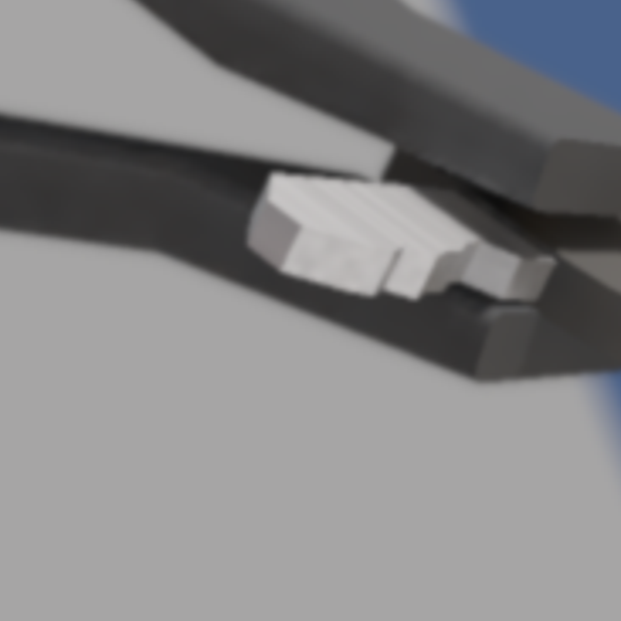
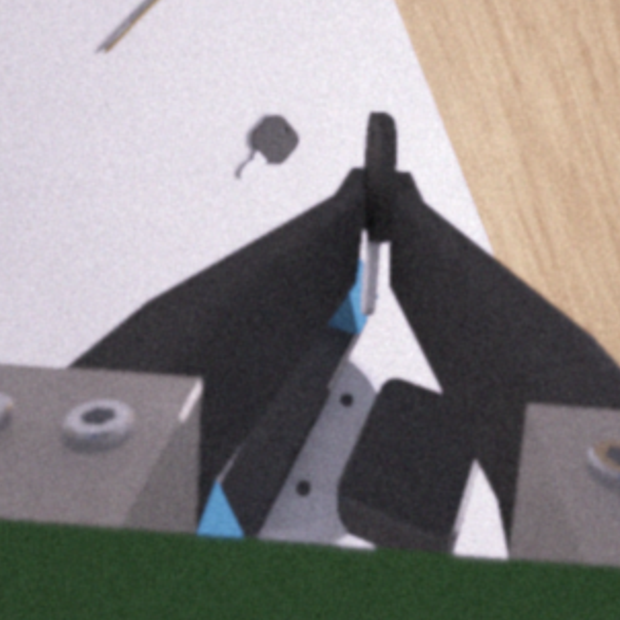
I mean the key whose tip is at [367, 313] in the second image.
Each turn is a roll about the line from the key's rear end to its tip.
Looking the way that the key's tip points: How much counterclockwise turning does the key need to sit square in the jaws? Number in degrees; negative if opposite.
-9.0

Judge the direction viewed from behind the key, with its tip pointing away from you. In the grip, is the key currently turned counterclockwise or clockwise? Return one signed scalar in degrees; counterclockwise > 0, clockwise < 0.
9.0

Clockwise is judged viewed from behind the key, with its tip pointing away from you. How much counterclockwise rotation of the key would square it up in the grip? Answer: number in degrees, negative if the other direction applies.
-9.0

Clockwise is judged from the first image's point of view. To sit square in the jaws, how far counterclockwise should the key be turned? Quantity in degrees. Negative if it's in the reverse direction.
9.0

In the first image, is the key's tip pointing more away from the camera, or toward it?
Toward
